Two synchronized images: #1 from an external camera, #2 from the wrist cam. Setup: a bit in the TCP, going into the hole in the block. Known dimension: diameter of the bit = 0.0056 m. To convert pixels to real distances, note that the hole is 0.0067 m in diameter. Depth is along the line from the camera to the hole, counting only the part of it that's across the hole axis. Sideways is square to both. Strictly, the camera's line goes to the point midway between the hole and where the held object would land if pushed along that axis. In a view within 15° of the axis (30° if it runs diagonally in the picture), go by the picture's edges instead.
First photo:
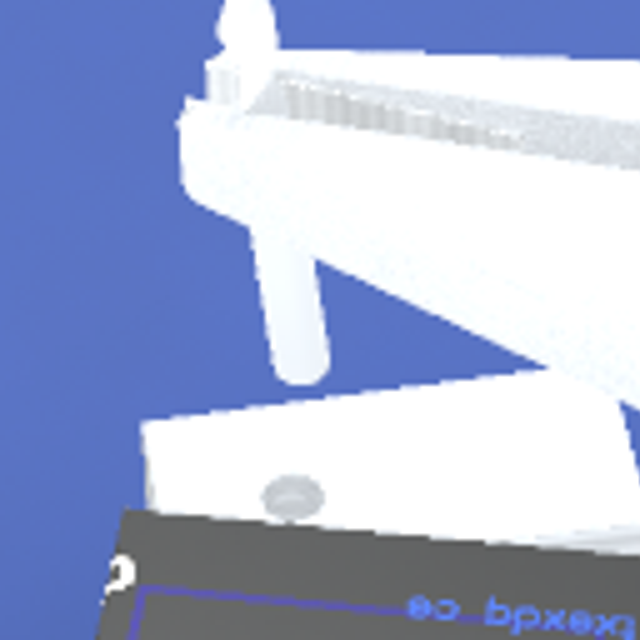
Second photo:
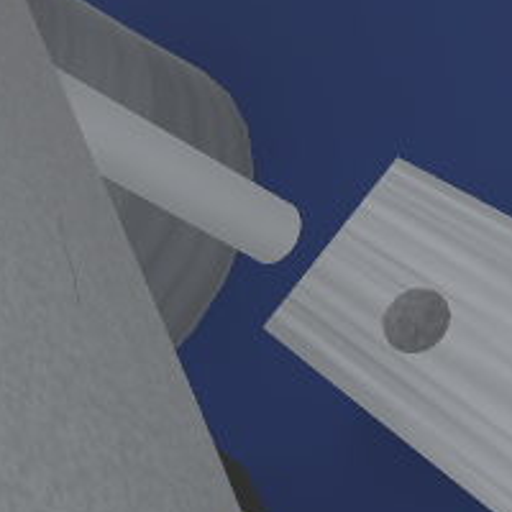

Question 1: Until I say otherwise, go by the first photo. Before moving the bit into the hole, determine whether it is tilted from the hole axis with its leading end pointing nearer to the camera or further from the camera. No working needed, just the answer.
Further
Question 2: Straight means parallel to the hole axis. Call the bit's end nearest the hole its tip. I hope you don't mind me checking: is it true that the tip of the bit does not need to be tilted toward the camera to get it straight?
No
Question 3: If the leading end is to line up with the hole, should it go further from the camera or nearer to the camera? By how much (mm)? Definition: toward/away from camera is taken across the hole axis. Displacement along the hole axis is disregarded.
2.4 mm further
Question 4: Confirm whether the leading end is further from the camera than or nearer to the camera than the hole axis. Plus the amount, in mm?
2.4 mm nearer
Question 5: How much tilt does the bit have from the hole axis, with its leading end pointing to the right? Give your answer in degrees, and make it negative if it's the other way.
4
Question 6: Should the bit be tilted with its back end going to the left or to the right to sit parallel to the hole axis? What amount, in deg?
4° right
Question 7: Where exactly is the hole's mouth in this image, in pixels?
[292, 497]
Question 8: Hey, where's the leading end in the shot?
[302, 365]
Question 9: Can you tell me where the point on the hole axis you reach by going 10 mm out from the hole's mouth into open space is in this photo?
[290, 430]
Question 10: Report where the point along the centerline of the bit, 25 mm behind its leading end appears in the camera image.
[277, 219]
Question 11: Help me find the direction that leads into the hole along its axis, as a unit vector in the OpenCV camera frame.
[0.04, 0.75, 0.66]
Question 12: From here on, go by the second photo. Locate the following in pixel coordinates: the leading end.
[279, 235]
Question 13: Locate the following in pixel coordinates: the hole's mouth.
[415, 320]
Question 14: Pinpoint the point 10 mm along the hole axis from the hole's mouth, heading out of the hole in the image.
[361, 270]
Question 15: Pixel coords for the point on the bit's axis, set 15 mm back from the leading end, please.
[150, 162]
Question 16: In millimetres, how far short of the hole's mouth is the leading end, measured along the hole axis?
21.8 mm
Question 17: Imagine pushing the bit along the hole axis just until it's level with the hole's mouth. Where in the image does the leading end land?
[406, 347]
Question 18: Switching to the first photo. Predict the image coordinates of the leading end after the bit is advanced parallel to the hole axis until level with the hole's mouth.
[307, 514]
